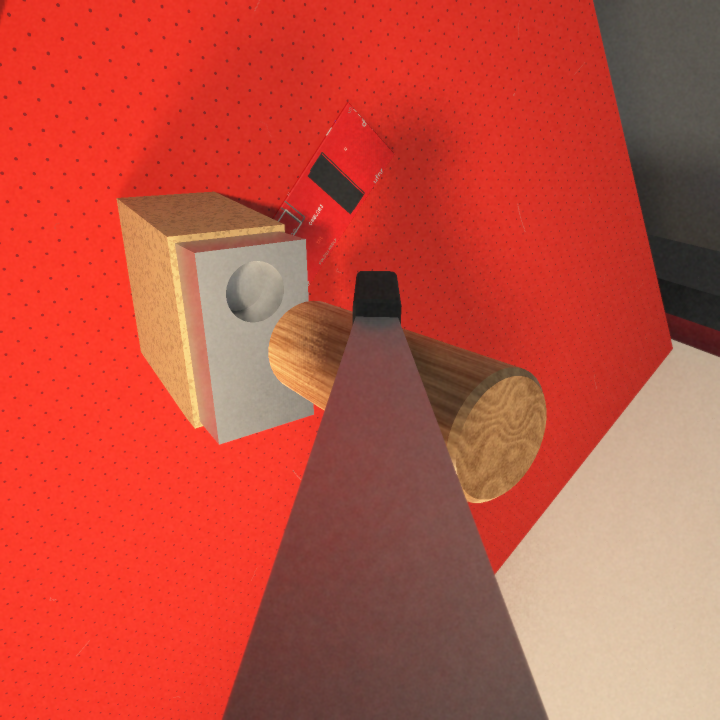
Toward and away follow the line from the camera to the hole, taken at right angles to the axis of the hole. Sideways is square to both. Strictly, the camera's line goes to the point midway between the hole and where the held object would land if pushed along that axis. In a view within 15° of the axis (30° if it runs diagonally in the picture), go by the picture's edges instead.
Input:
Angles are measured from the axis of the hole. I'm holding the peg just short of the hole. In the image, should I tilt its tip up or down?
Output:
Up
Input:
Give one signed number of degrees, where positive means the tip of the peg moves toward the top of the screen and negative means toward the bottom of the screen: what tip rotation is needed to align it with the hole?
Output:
3
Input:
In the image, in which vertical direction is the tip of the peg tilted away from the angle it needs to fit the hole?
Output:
Down
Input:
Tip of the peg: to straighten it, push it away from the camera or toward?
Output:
Toward
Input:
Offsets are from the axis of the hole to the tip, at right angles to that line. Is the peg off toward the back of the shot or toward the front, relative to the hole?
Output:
Toward the front
